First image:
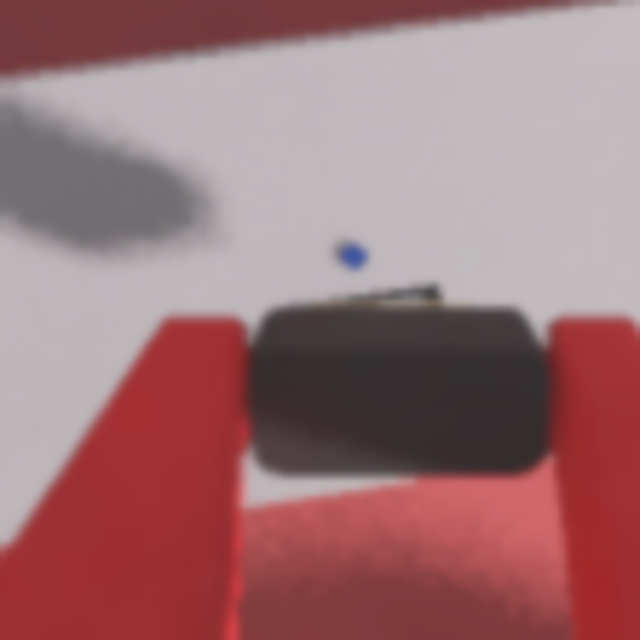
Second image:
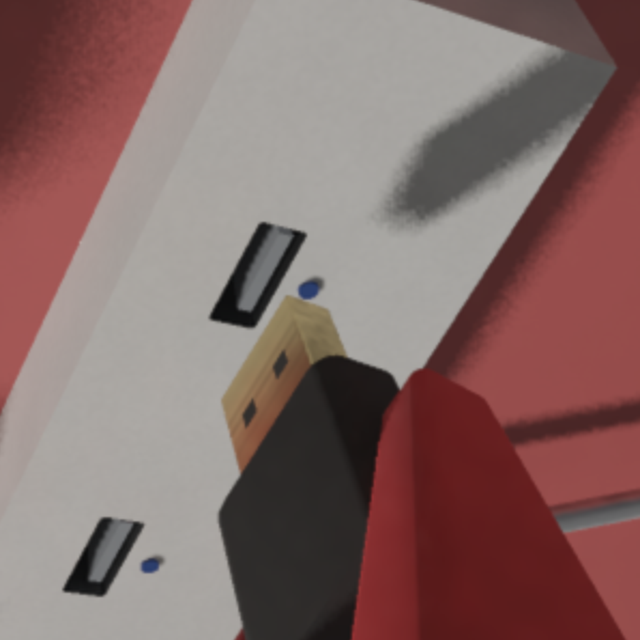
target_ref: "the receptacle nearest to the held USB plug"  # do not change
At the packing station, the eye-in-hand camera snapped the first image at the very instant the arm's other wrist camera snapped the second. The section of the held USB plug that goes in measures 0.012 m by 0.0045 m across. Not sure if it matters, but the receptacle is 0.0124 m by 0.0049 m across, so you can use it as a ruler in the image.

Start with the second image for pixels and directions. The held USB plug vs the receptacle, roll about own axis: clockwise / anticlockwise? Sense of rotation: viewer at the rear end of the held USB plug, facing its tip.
Clockwise
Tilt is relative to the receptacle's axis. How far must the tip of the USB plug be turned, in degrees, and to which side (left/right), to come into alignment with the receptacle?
4.7 degrees, right
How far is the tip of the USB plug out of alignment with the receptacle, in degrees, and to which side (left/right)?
4.7 degrees, left
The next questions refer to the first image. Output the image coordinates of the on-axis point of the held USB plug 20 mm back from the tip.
(396, 383)
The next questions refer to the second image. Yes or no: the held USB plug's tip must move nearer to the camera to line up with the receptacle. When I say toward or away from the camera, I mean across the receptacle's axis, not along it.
Yes
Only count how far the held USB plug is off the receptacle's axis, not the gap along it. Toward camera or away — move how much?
1 mm toward the camera.
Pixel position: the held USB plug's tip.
(274, 354)
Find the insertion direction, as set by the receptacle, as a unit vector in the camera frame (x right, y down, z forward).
[-0.18, -0.54, 0.82]
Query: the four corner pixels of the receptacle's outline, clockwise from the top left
(260, 220), (309, 233), (254, 329), (206, 319)
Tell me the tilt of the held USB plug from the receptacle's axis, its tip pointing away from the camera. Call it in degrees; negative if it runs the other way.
+7.2
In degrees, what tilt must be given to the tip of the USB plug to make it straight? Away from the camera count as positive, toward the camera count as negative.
-7.2°
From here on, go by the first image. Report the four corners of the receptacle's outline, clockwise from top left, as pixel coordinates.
(276, 306), (441, 282), (448, 347), (284, 371)
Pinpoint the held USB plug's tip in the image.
(391, 334)
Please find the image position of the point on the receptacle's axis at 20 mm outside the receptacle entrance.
(410, 368)
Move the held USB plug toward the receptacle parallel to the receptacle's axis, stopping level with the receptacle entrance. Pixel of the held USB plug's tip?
(370, 317)
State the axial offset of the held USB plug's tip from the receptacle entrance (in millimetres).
9 mm
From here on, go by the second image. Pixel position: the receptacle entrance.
(257, 276)
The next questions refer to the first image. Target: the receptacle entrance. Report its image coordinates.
(362, 326)
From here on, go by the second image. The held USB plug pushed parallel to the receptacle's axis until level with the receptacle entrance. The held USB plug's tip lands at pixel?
(260, 283)
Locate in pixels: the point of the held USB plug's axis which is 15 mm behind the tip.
(313, 473)
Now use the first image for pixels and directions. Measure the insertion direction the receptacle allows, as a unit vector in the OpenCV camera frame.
[-0.15, -0.17, 0.97]
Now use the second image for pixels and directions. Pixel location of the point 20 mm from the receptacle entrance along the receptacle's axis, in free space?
(289, 446)
